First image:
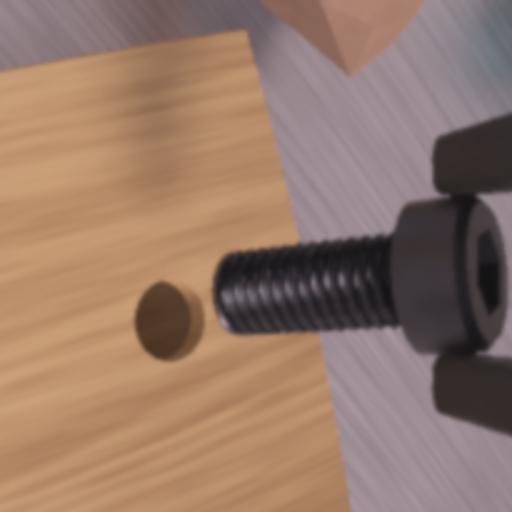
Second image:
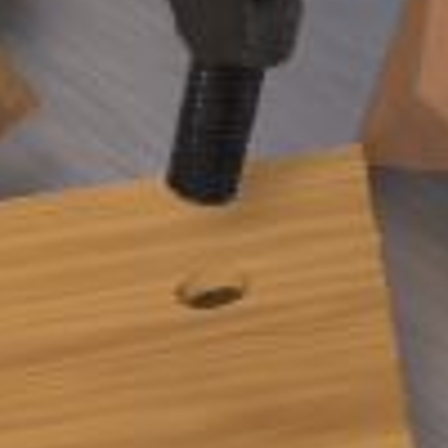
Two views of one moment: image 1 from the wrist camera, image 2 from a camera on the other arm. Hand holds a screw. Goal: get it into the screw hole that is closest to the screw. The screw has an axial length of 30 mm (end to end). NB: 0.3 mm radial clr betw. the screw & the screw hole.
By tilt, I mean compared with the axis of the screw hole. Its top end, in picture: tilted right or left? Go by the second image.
right
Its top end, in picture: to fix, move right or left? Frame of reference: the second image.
left
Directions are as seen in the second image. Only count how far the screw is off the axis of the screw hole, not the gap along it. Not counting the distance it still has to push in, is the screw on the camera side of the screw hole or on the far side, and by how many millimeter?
On the far side, 3.0 mm.
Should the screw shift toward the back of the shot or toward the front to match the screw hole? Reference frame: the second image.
Toward the front
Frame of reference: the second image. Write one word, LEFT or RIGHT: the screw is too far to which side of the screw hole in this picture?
RIGHT
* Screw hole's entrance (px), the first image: [170, 320]
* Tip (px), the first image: [234, 293]
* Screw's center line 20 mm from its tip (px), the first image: [395, 280]
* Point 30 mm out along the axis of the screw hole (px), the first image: [325, 324]
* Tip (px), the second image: [200, 187]
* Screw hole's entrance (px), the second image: [213, 287]
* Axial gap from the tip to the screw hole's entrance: 14.0 mm
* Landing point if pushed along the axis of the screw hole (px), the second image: [219, 274]
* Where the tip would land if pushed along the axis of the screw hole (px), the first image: [170, 295]
